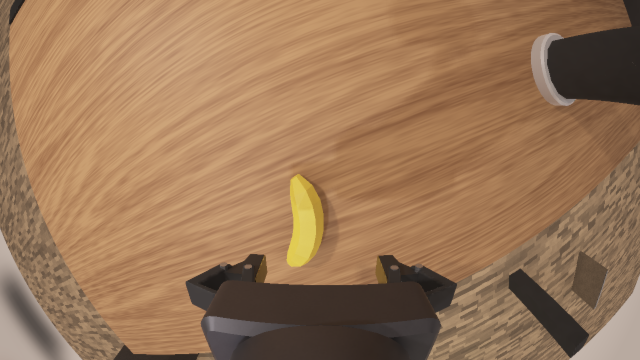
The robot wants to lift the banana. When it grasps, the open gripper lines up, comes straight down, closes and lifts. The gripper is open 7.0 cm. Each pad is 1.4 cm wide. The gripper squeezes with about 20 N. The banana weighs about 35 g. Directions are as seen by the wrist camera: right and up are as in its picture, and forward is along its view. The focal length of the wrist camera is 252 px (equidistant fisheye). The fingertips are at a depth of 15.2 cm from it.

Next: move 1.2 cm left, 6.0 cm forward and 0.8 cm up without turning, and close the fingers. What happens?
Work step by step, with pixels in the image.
Open fingertips: (267, 232) and (348, 234)
Their height above the table: 3.0 cm
Way in: clear.
Between the pads: nothing. They close 0.6 cm short of it.
Answer: The fingers miss it, and close on air.

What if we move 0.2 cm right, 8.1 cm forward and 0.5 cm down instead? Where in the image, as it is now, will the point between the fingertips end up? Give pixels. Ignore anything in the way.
(322, 241)

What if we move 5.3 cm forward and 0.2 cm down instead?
(321, 246)
